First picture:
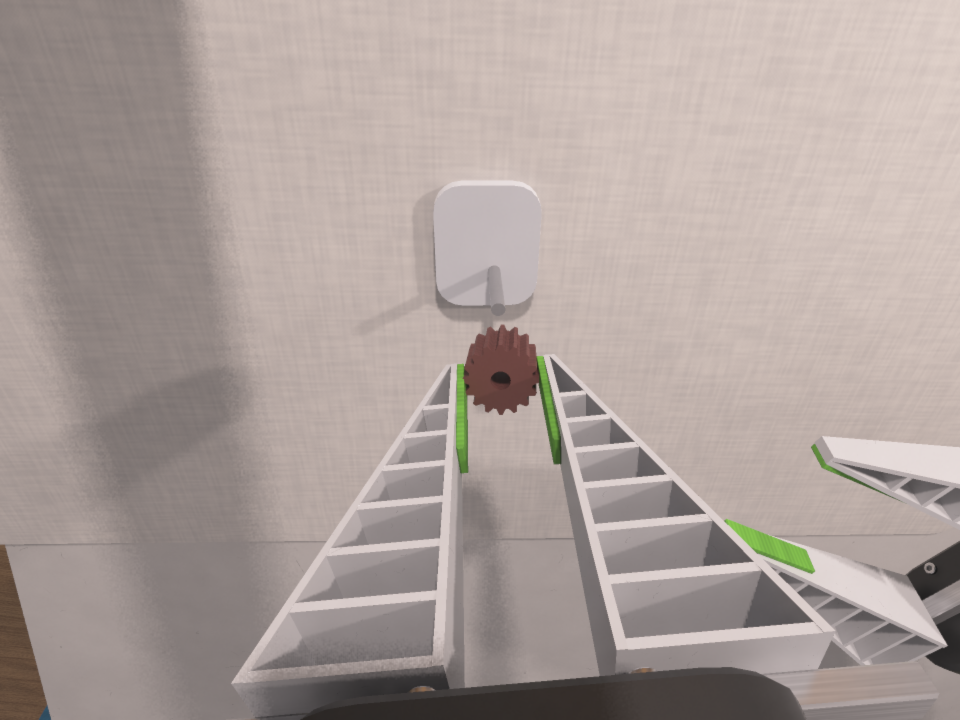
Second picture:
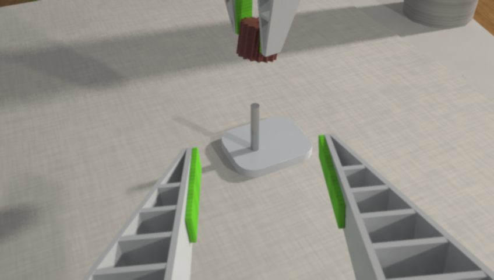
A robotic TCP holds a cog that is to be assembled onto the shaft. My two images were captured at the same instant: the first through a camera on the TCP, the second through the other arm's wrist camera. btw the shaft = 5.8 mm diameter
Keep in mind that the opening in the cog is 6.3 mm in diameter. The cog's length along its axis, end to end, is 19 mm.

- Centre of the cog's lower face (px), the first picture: [502, 357]
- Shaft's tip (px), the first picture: [498, 309]
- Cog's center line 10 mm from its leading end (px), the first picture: [501, 369]
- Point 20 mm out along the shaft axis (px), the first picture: [501, 335]
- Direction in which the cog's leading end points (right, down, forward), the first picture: [0.06, -0.37, 0.93]
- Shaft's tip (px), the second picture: [255, 105]
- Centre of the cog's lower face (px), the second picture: [256, 55]
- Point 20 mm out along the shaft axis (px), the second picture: [255, 78]
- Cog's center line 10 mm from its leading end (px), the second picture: [259, 38]
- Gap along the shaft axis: 36 mm
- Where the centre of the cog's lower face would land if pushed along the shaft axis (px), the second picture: [256, 105]
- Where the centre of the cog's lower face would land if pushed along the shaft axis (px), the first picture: [497, 307]

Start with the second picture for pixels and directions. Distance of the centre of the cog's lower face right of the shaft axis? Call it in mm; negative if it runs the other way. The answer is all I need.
1

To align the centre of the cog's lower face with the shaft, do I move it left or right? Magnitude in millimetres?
Left, 1 mm

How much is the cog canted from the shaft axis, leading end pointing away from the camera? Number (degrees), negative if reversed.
-11

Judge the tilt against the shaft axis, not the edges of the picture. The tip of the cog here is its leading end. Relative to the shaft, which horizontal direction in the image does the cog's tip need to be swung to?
Right

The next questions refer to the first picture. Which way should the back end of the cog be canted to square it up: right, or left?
It should be canted right.

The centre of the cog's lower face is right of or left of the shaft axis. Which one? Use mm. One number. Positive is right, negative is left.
0

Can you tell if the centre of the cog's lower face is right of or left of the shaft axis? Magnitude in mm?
0 mm
